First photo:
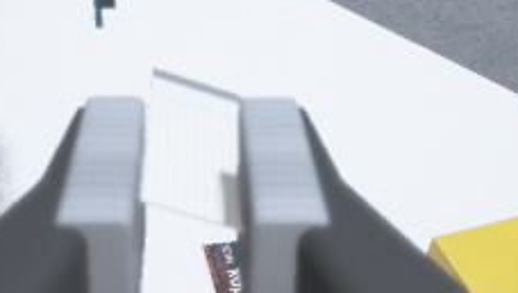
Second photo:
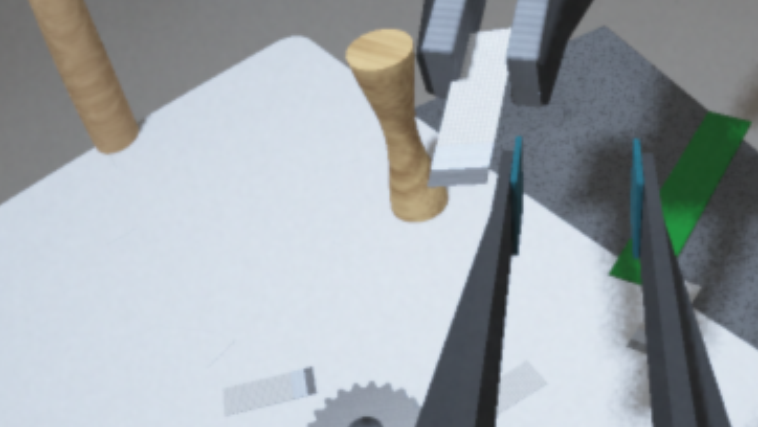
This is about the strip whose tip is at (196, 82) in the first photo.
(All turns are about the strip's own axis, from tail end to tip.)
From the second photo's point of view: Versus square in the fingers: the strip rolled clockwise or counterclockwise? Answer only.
Counterclockwise
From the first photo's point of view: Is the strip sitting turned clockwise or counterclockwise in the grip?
Clockwise
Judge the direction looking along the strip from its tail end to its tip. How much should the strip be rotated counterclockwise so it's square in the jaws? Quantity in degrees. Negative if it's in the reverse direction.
19
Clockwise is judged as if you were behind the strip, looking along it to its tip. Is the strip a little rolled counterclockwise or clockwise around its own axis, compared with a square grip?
Clockwise
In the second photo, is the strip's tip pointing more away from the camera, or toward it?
Toward
